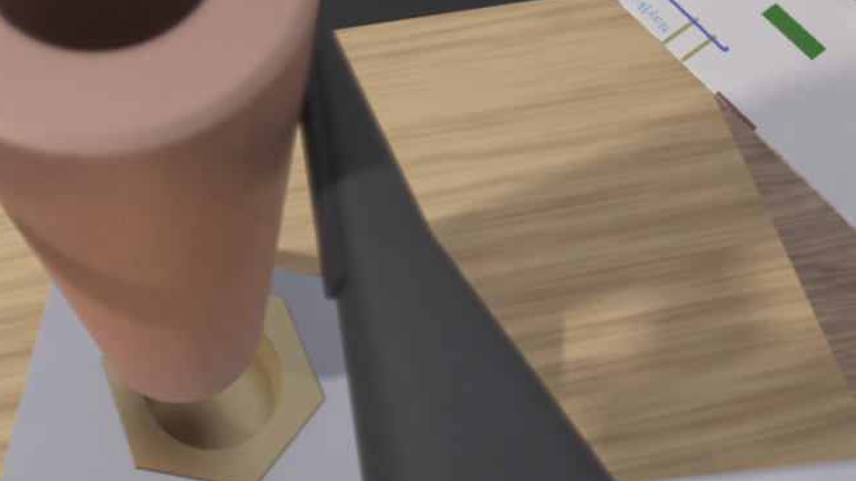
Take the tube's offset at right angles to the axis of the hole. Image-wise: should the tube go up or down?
Down
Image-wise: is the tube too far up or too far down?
Too far up
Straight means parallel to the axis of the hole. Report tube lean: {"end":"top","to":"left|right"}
{"end":"top","to":"left"}
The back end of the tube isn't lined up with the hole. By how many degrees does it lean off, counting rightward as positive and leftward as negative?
-3°
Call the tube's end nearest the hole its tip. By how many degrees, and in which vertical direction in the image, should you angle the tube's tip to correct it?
5° down
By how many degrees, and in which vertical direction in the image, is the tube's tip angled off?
5° up
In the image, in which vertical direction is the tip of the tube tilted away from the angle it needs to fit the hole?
Up
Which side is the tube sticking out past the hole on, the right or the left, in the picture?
left
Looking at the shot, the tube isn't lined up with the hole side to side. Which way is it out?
Left
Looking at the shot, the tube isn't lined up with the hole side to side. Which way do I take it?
Right
